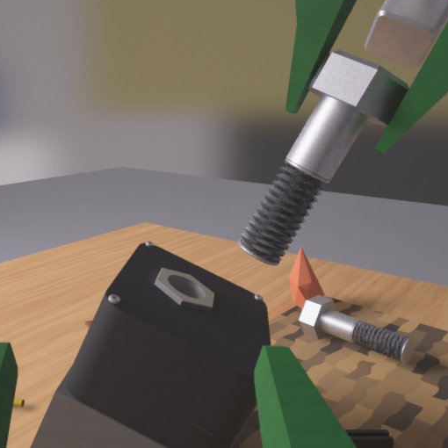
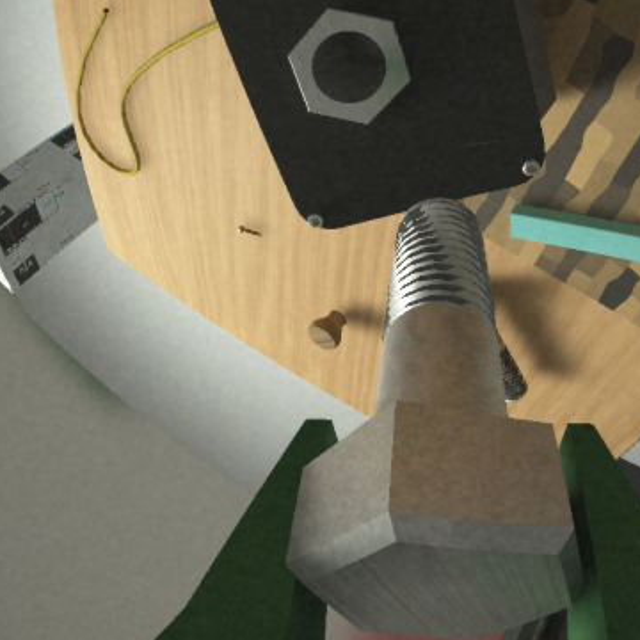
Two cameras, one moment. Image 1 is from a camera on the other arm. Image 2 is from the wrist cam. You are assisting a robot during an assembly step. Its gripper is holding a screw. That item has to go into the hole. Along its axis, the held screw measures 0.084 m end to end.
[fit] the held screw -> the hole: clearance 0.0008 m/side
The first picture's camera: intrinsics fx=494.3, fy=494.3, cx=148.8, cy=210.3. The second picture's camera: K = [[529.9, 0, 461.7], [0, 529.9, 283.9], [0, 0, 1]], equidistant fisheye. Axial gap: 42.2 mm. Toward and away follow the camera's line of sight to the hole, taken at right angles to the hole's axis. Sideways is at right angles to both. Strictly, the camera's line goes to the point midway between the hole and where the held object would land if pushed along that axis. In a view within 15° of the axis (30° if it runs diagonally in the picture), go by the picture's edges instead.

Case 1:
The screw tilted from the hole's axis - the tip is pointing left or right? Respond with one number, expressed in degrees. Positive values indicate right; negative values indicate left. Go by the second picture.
-1
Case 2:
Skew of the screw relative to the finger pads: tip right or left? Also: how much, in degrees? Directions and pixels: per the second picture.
2° left
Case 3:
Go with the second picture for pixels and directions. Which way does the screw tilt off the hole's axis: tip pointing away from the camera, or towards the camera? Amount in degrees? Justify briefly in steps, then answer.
If it were straight, the screw would be seen about 31° from end-on
It's seen about 29° from end-on
Its tail end leans 31 - 29 = 2° towards the camera, so its tip points away from the camera
Answer: 2° away
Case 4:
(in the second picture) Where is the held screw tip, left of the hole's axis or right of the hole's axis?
Right
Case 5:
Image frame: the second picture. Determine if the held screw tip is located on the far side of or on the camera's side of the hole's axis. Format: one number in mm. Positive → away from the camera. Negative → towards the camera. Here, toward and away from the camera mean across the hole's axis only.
+18.7
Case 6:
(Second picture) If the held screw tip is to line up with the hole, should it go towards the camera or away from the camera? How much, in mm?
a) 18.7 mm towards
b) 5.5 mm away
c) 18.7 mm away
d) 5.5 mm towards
a
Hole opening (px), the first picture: [186, 286]
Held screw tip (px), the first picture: [257, 253]
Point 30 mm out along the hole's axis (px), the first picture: [211, 236]
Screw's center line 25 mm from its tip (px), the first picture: [287, 202]
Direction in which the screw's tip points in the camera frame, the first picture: [-0.44, 0.86, 0.26]
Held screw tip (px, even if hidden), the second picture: [439, 234]
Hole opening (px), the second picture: [348, 67]
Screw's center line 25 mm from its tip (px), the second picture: [439, 297]
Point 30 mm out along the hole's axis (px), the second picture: [323, 96]
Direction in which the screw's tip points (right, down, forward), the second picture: [-0.04, -0.56, 0.83]
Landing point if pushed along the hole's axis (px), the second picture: [444, 162]
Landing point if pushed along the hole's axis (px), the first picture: [213, 334]
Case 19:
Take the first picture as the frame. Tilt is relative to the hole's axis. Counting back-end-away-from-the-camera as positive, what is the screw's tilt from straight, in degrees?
2 degrees
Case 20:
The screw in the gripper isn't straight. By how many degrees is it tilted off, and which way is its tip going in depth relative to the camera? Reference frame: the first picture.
2°, tip toward the camera
